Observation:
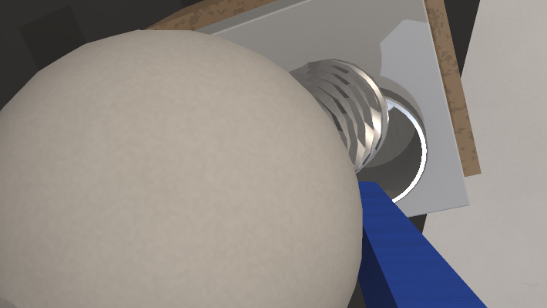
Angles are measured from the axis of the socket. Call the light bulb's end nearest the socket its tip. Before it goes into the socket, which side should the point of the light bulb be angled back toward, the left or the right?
It should be angled back toward the left.
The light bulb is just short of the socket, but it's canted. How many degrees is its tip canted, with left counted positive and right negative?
-21°
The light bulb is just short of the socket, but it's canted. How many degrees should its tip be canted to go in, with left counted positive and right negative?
+21°
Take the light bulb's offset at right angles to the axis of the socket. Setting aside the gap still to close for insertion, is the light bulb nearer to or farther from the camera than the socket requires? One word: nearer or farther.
nearer
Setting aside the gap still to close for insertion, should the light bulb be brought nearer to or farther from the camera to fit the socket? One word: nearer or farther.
farther
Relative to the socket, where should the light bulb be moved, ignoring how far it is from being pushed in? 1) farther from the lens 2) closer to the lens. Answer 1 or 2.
1
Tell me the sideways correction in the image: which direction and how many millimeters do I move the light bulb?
Right, 6.9 mm
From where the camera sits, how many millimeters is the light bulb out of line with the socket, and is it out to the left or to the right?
6.9 mm, to the left
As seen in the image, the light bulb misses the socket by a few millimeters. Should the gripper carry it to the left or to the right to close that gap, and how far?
To the right, 6.9 mm
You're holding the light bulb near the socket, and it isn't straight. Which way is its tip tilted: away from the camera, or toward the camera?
toward
